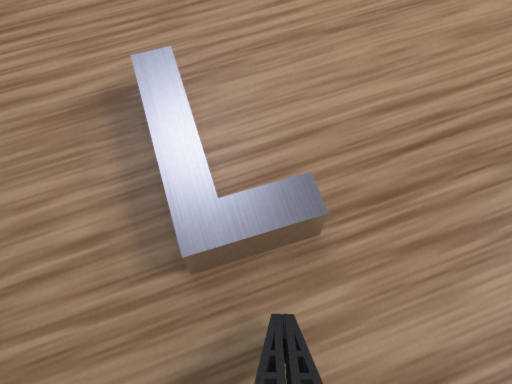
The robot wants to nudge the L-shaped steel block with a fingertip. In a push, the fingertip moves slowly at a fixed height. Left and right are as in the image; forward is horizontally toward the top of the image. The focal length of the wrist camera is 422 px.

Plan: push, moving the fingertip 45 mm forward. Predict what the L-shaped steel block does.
It slides, and turns counterclockwise by about 10° (seen from above).

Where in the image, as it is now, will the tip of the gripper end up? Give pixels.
(279, 220)

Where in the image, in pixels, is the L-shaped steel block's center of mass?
(204, 170)

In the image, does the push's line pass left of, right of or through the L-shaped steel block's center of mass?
Right of it
